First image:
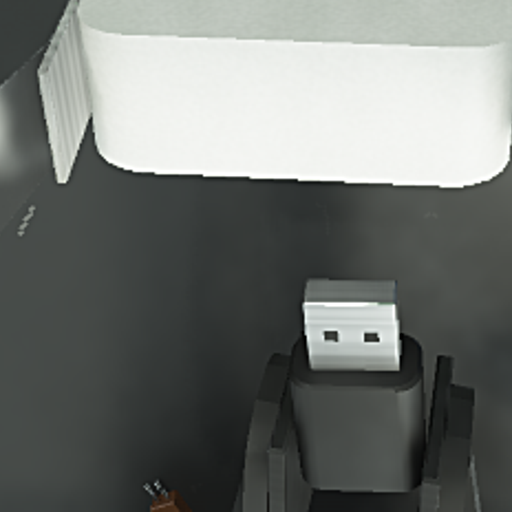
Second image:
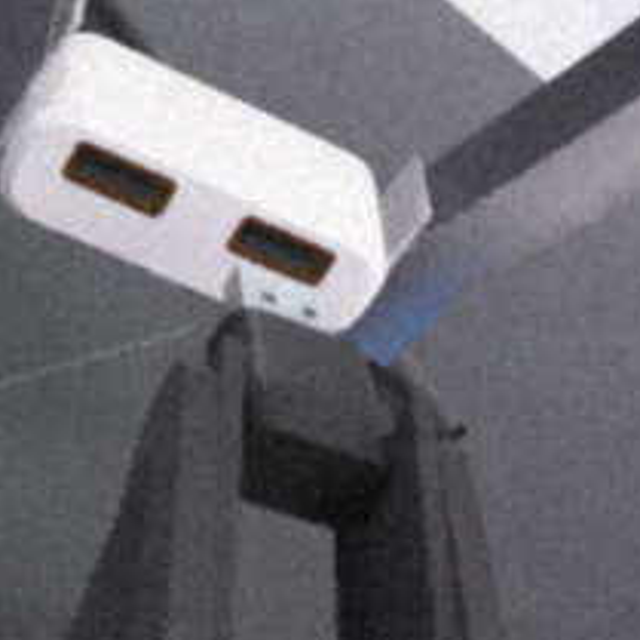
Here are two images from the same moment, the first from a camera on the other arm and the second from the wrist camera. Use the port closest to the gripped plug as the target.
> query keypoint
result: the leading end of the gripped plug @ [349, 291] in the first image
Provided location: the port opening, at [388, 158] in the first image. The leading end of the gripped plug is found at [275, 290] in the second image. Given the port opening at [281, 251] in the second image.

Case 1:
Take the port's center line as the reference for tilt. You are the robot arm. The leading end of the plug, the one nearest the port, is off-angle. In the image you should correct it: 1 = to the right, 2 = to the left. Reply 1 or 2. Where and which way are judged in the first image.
1
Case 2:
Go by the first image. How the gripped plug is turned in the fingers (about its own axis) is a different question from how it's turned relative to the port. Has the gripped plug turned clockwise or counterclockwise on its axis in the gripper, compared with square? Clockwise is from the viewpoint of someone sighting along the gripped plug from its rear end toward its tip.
Clockwise
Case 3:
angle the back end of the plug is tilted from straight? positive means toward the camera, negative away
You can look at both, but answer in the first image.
+1.9°
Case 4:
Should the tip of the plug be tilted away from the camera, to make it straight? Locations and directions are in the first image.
No
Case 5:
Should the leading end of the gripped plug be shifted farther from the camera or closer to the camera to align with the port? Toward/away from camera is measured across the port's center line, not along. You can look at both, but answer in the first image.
Farther
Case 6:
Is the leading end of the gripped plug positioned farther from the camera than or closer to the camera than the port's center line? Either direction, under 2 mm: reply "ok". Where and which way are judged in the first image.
Closer
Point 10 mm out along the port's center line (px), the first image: [386, 219]
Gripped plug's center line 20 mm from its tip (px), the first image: [358, 399]
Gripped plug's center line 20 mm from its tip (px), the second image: [293, 401]
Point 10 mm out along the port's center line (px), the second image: [283, 297]
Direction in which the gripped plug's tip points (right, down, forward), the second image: [-0.11, -0.57, 0.82]
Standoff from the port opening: 0.0177 m
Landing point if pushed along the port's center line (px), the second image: [272, 208]
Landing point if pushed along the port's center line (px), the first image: [350, 184]
